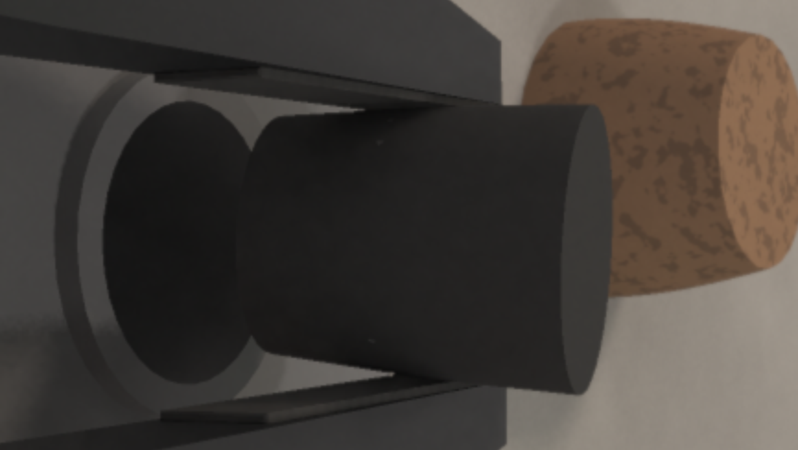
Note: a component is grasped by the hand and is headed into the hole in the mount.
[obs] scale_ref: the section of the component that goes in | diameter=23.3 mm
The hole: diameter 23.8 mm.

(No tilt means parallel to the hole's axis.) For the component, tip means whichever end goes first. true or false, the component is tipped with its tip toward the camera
true

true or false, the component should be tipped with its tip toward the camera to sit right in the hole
false

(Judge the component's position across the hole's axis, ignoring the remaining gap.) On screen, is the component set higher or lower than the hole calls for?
higher

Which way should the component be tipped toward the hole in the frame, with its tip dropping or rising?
dropping

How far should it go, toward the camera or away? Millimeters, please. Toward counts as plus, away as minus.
+5.2 mm
